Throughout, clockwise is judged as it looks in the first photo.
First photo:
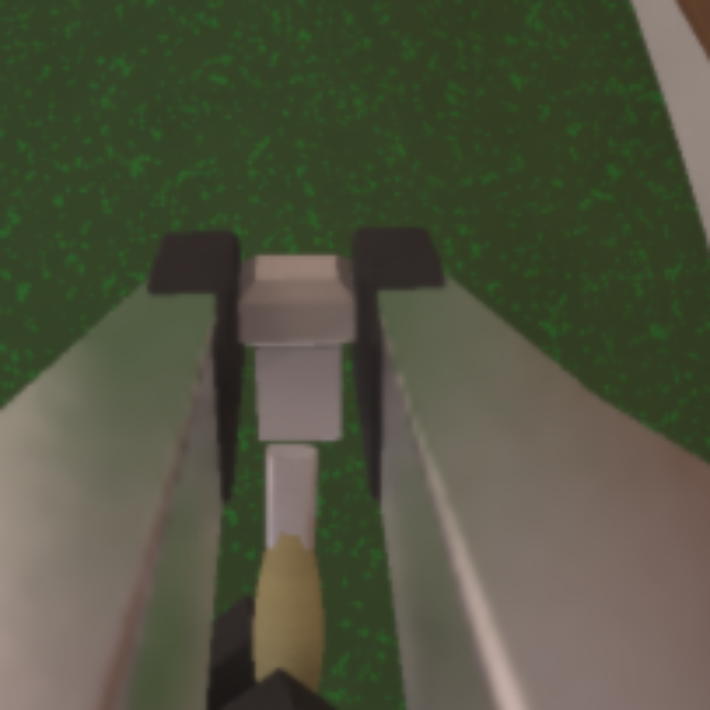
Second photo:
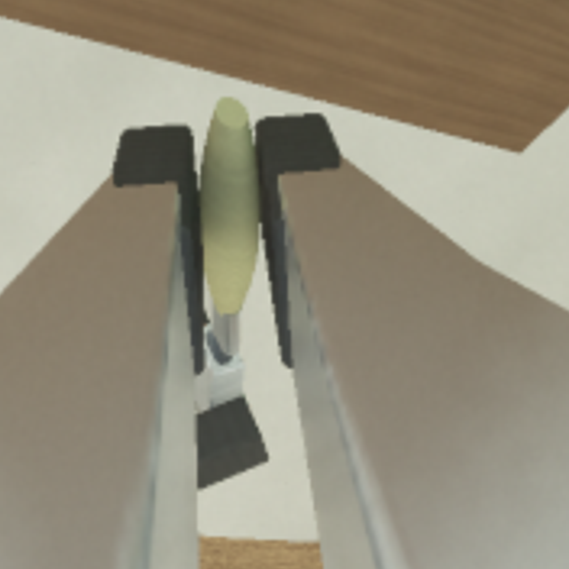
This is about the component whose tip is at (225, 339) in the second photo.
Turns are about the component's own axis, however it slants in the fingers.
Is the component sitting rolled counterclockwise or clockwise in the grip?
Clockwise

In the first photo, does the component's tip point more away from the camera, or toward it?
Toward
